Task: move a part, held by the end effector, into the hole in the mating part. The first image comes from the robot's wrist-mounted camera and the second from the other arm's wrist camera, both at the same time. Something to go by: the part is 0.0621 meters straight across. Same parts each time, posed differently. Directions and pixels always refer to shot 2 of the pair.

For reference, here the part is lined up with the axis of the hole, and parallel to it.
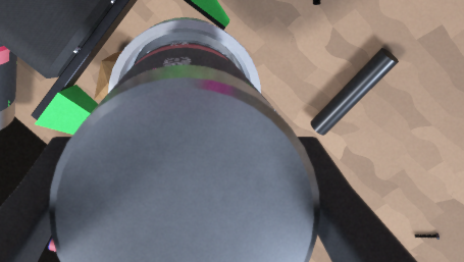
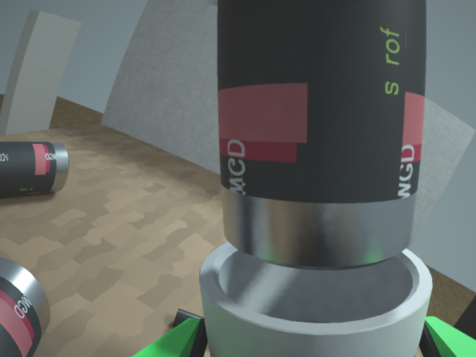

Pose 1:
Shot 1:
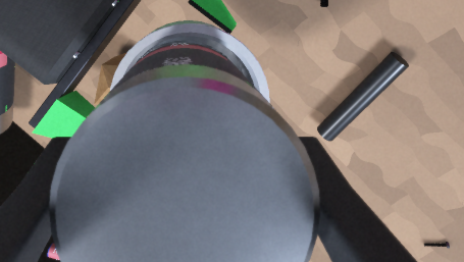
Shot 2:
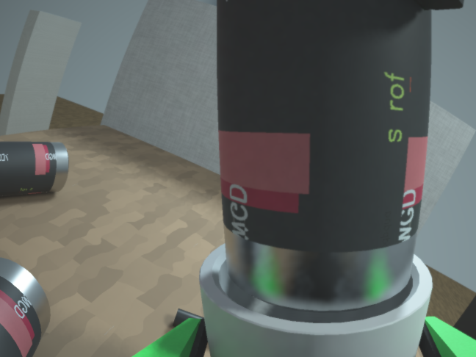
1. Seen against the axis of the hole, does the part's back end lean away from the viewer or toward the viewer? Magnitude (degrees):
0°
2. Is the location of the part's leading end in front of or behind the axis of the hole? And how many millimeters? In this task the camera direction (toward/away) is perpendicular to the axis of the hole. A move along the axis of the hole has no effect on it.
In front, 2.7 mm

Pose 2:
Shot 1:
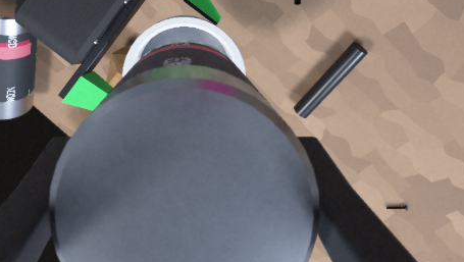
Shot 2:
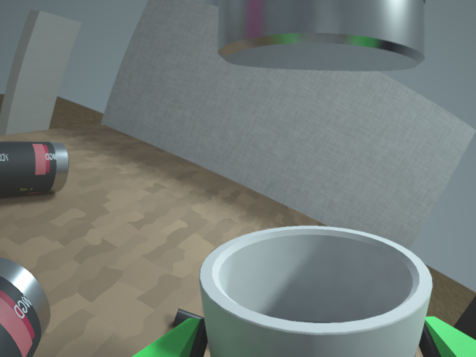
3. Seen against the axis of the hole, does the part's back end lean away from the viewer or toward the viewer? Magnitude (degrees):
0°
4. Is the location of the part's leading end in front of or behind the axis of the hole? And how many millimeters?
Behind, 0.9 mm

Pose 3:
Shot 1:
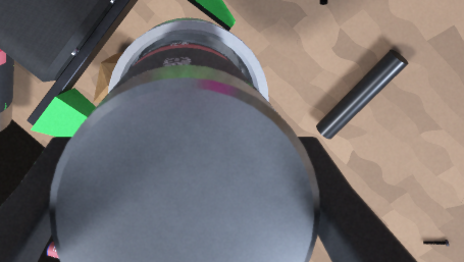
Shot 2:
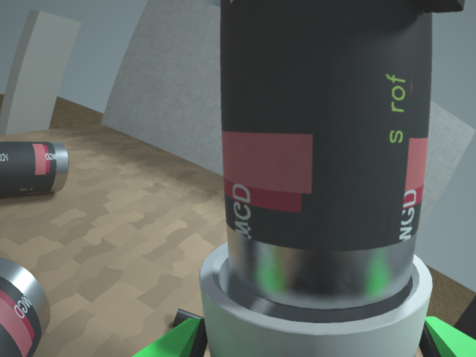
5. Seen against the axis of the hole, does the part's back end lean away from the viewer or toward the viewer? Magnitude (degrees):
0°
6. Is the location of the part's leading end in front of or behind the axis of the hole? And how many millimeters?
In front, 1.4 mm

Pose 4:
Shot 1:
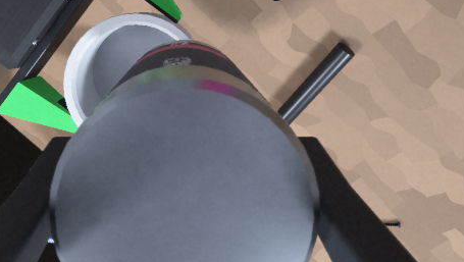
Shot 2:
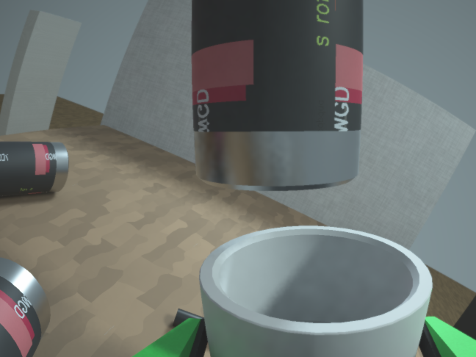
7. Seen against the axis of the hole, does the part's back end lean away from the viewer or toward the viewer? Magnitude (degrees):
0°
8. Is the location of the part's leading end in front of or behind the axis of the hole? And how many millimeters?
Behind, 23.7 mm

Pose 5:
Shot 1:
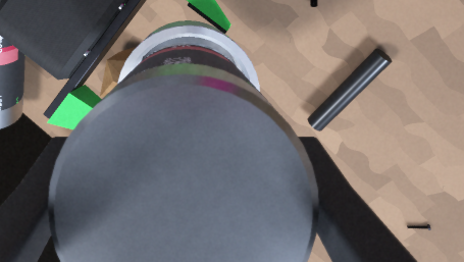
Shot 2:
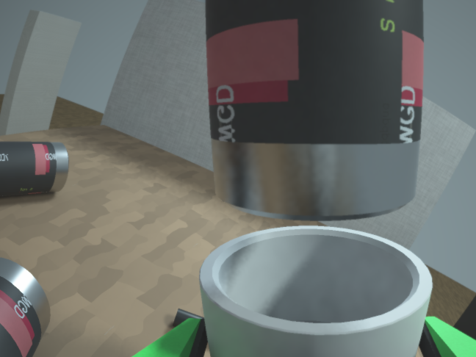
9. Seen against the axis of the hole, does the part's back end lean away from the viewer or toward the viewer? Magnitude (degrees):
Toward, 2°
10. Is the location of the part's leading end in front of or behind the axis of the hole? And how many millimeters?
In front, 2.5 mm
